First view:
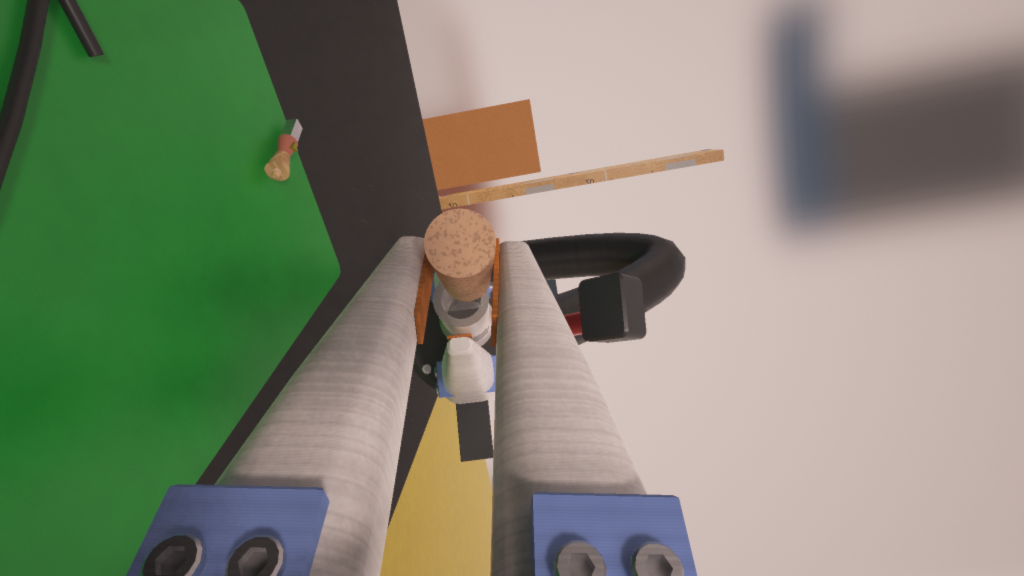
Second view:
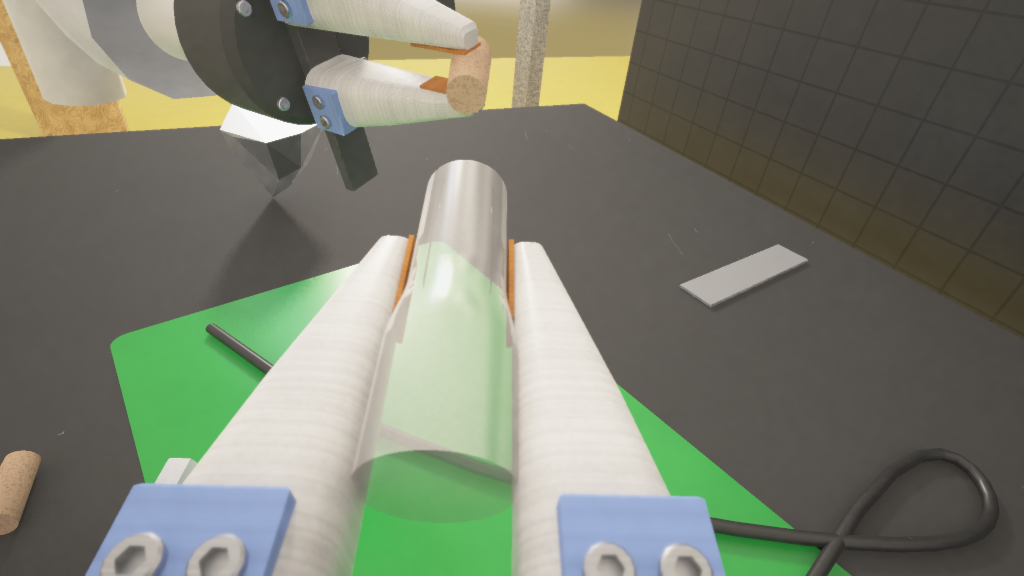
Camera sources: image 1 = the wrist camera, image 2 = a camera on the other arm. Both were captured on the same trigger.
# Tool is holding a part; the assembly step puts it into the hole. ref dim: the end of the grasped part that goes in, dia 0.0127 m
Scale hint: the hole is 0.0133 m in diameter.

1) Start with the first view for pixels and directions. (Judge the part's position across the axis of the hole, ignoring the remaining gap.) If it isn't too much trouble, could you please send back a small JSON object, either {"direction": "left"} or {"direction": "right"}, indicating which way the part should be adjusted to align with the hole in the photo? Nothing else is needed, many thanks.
{"direction": "left"}
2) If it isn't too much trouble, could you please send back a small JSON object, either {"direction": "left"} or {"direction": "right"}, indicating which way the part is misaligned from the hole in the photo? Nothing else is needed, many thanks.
{"direction": "right"}
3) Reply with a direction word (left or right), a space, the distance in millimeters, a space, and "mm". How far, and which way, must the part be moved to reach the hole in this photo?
left 3.7 mm
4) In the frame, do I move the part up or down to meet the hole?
up
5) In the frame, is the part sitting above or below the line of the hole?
Below
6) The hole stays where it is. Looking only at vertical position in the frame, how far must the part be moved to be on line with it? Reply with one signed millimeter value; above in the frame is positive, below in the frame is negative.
+2.6 mm
